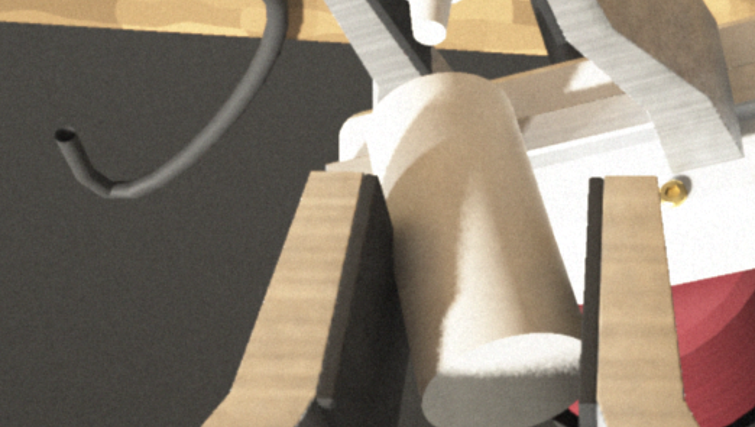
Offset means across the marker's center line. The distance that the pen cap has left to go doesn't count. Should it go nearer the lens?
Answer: Yes
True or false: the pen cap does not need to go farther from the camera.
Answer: True
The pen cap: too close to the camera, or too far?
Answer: Too far
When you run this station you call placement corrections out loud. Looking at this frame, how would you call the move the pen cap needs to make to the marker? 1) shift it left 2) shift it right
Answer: 1
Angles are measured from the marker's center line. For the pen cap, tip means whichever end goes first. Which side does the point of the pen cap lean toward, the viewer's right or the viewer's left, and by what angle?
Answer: The viewer's left, 12°
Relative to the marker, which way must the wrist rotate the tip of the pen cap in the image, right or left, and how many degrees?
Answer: Right, 12 degrees
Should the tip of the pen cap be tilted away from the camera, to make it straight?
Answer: No
